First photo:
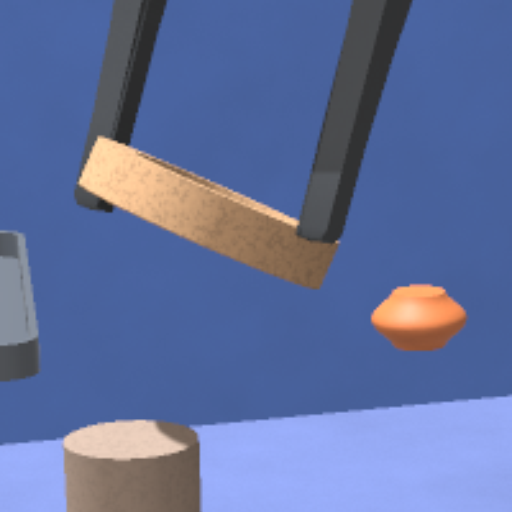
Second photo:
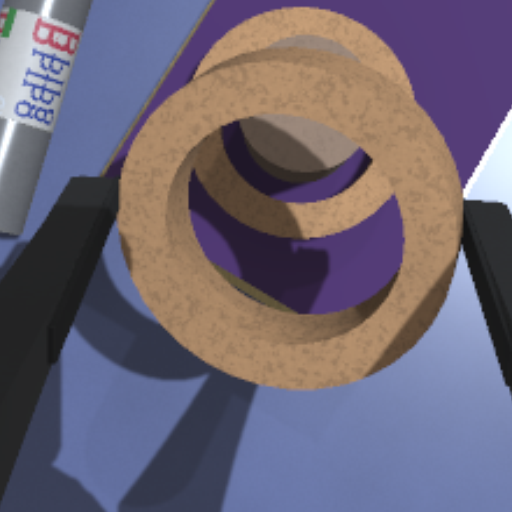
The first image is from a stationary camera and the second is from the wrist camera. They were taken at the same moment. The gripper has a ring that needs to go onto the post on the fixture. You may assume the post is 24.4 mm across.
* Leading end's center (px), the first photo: (199, 236)
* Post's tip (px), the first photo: (130, 439)
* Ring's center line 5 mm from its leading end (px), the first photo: (210, 211)
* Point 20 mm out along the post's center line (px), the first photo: (126, 331)
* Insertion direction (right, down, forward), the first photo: [0.03, 0.96, 0.27]
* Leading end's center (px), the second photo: (299, 208)
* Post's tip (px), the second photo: (306, 103)
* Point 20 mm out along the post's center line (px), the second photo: (310, 87)
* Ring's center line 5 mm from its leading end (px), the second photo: (290, 221)
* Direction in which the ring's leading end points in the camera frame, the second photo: [0.18, -0.27, 0.95]
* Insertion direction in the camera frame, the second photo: [-0.09, 0.11, 0.99]
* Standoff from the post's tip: 33.7 mm
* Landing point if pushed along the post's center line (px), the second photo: (294, 213)
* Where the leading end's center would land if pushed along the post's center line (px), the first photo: (205, 415)
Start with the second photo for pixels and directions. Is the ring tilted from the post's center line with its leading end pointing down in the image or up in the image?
Up
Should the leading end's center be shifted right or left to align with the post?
Right
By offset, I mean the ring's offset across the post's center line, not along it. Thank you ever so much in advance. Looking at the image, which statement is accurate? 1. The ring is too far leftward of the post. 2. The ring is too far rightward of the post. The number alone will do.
1
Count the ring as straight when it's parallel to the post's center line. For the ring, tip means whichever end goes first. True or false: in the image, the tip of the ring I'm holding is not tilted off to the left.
True
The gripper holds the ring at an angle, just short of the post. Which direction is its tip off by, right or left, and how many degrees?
Right, 14.9 degrees
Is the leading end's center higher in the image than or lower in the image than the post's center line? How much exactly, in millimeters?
Lower, 19.4 mm
